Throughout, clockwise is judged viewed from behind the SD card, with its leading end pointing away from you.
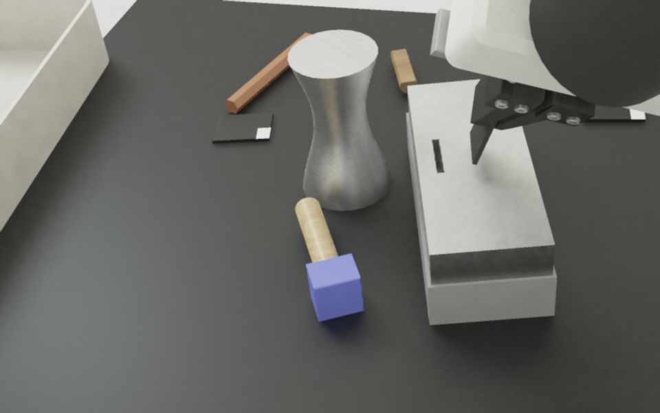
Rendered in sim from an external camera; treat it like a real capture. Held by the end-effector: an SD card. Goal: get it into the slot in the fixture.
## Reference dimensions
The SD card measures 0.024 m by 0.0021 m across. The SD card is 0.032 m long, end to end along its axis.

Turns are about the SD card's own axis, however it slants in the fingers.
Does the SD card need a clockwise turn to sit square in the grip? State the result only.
No
